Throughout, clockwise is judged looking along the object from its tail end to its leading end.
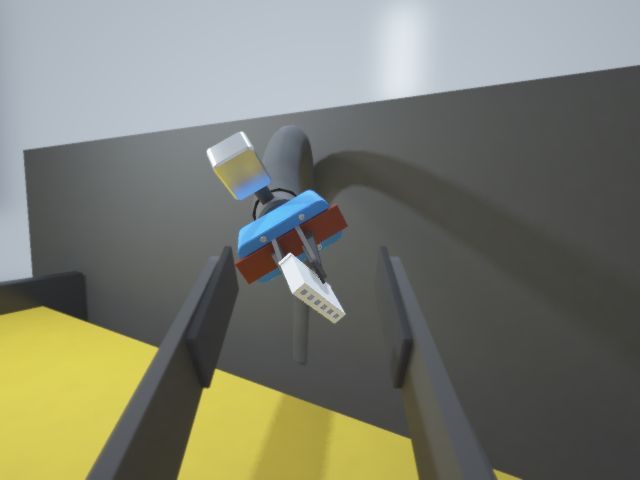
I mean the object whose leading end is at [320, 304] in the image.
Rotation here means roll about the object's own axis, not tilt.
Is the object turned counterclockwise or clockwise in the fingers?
Clockwise
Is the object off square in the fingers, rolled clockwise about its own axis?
Yes
